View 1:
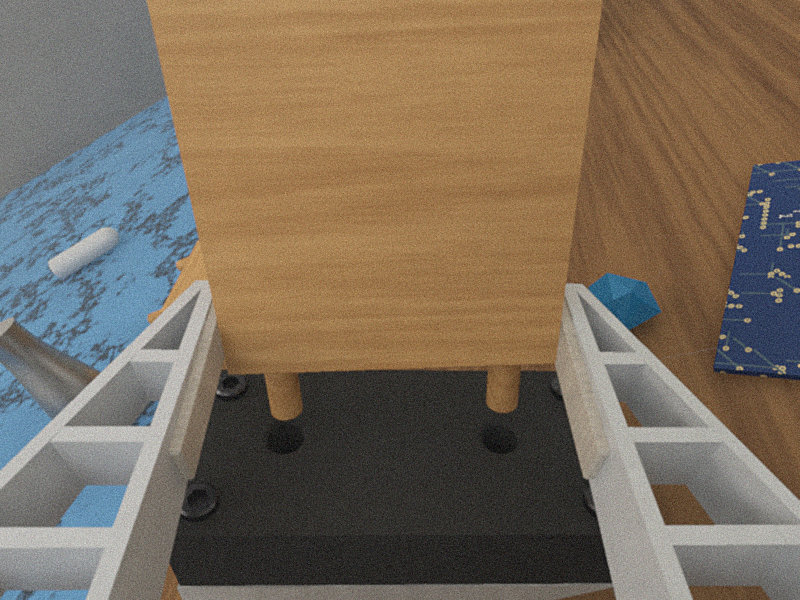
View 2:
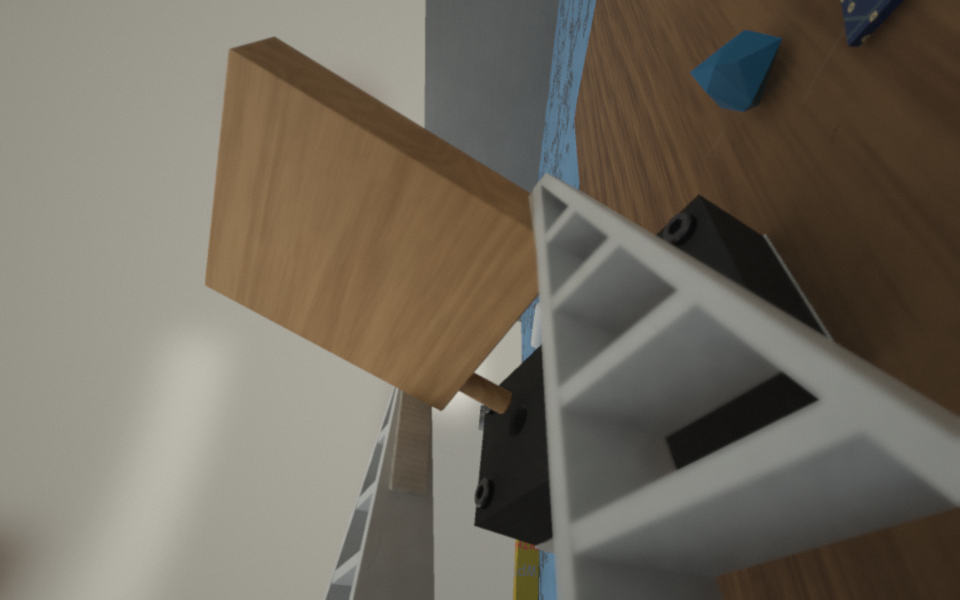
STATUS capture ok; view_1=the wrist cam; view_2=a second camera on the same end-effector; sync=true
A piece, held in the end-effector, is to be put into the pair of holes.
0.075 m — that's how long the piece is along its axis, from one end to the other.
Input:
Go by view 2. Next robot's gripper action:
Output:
Tilt the piece's back end 5° down in the image and 9° toward the camera, pivoting on its tip. Shift the piece 2.4 mm down in the image and 2.2 mm toward the camera. Then slide it straight in.

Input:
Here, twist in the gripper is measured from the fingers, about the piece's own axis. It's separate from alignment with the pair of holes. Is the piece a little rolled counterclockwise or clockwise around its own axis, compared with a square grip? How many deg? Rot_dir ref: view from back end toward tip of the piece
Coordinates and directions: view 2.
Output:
0°
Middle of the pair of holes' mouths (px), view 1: (393, 436)
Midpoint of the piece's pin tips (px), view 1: (394, 408)
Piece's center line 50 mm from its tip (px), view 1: (382, 139)
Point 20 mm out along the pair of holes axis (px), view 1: (395, 361)
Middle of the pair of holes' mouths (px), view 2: (568, 378)
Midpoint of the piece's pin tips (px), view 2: (552, 358)
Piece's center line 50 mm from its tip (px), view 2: (345, 241)
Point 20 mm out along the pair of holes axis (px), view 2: (488, 342)
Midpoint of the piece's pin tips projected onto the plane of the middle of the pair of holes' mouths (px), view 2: (568, 366)
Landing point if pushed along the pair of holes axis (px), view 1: (394, 422)
